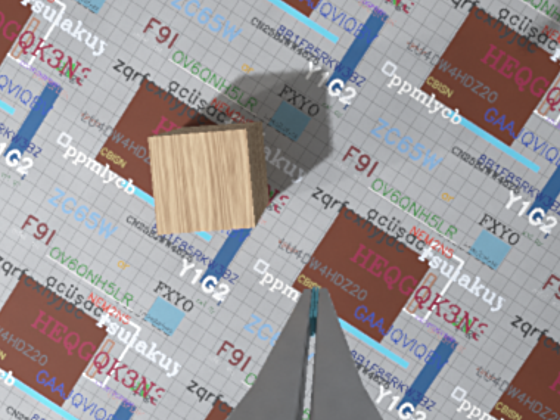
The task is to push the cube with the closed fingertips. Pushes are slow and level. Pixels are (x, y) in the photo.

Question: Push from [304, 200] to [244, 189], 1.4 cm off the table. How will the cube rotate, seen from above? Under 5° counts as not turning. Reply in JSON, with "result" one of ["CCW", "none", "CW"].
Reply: {"result": "CW"}
